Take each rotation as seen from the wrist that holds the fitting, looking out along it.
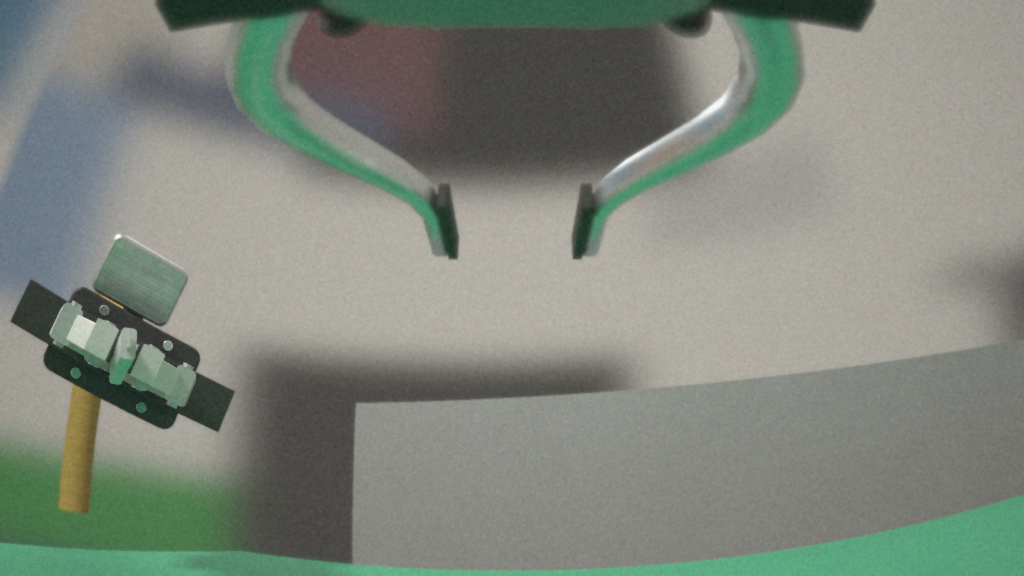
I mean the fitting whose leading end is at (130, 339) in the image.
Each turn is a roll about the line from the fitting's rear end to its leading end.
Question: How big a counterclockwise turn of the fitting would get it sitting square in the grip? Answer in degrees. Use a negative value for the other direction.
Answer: +21
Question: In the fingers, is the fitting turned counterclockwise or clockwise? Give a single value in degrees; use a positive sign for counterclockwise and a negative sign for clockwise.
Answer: -21
